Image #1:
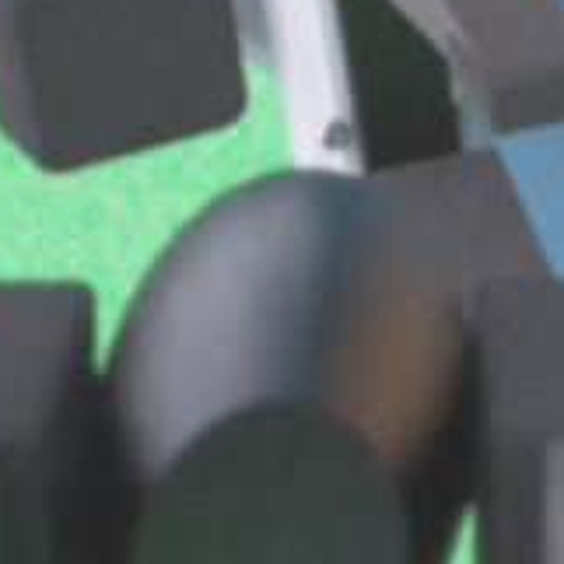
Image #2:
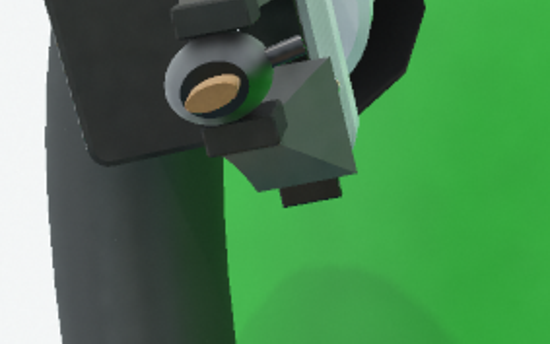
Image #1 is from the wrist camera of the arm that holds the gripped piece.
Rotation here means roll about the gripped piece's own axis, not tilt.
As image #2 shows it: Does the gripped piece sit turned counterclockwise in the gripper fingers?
Yes
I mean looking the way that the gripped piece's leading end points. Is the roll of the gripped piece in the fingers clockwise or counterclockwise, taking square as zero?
Clockwise
